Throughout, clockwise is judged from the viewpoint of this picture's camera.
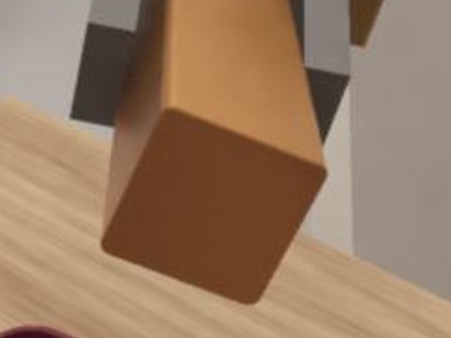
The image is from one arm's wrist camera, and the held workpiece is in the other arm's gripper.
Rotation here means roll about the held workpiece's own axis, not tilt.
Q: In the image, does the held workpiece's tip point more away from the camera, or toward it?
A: Toward
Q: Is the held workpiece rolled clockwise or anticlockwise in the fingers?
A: Clockwise
